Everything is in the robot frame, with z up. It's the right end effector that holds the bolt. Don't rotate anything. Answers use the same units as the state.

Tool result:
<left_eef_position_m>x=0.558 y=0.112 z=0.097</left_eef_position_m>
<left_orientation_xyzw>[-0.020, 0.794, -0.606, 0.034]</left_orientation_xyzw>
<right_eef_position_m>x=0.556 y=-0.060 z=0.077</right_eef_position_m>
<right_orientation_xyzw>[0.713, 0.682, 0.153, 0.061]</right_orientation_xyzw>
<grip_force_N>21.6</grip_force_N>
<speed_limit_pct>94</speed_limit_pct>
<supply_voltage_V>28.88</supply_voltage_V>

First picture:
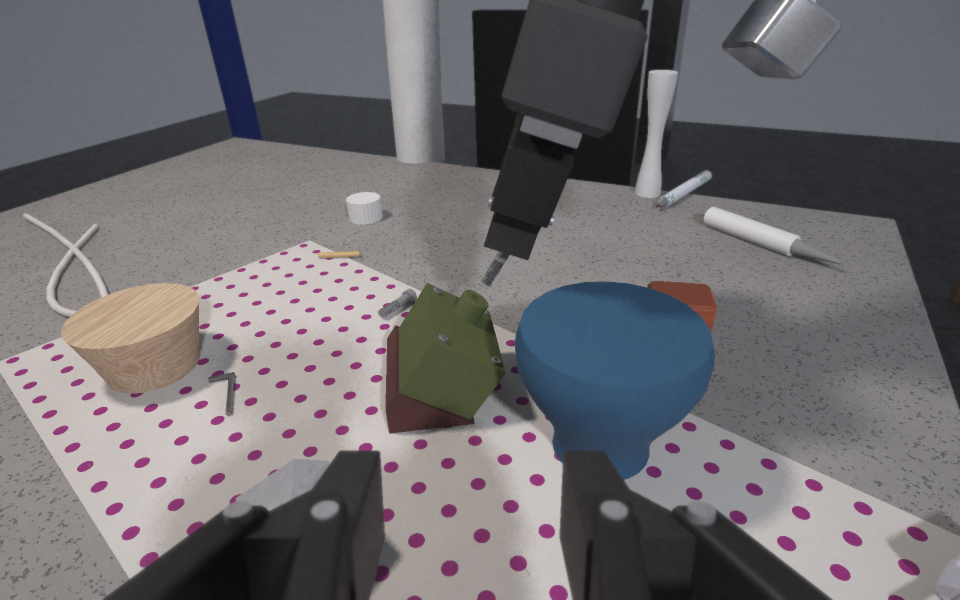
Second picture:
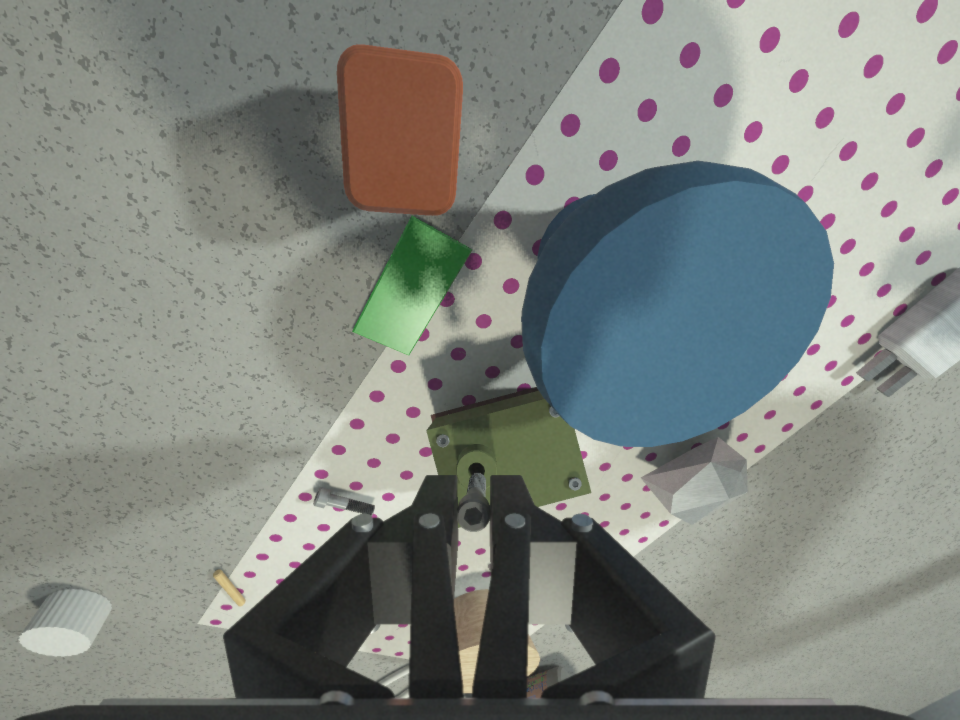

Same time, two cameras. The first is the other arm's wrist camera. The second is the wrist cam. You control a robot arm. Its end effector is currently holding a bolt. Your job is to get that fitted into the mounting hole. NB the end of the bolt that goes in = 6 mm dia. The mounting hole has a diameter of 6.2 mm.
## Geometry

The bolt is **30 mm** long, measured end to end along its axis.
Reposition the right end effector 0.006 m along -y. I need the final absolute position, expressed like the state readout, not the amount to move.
x=0.556 y=-0.066 z=0.077
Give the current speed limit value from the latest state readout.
94%
